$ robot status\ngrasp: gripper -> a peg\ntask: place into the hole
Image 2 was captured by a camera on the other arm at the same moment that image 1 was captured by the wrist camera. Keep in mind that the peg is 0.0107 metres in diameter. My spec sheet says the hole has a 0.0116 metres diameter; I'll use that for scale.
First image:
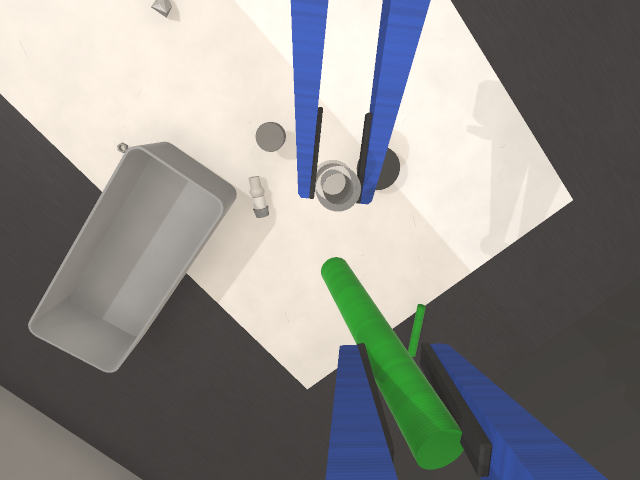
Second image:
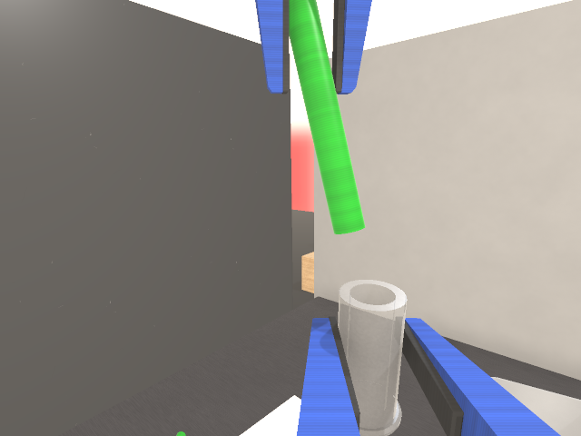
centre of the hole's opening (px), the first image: [338, 189]
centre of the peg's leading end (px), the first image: [334, 270]
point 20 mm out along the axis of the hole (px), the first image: [342, 195]
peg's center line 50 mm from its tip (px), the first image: [389, 361]
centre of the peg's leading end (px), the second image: [349, 229]
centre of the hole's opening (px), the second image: [372, 293]
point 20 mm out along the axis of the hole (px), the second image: [377, 219]
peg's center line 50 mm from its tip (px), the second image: [316, 80]
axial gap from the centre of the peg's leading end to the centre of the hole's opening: 8 mm
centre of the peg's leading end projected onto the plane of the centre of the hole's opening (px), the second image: [348, 253]
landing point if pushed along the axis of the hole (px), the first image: [333, 263]
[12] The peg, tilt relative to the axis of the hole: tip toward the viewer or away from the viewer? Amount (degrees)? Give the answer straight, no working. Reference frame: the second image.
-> toward, 5.7 deg
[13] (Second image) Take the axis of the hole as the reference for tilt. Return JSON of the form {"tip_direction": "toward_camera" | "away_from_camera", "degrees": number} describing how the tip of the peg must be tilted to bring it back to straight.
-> {"tip_direction": "away_from_camera", "degrees": 5.7}
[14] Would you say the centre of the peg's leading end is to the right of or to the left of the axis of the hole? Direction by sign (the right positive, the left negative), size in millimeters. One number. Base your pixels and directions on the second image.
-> -8
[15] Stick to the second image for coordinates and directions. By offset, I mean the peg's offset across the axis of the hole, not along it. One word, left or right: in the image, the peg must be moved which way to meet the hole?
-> right
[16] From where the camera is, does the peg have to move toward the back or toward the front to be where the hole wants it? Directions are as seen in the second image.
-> front
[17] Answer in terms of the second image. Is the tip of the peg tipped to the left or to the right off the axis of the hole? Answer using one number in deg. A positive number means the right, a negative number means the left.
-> 14.9
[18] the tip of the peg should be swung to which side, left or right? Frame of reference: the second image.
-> left
